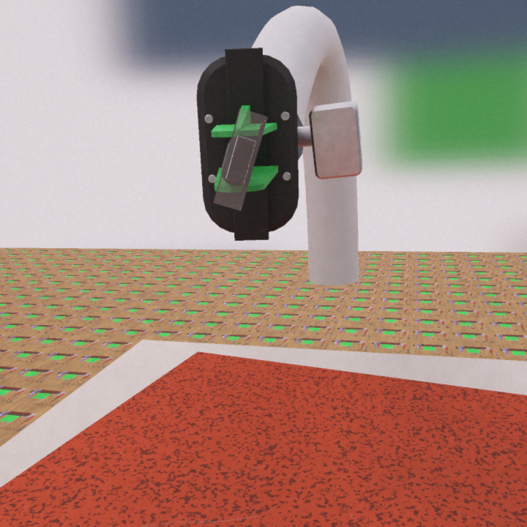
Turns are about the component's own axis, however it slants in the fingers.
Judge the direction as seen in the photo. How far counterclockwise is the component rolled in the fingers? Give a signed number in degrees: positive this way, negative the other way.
-19
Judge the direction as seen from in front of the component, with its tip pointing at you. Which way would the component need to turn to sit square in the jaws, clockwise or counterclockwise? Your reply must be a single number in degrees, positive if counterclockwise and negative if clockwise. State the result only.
19
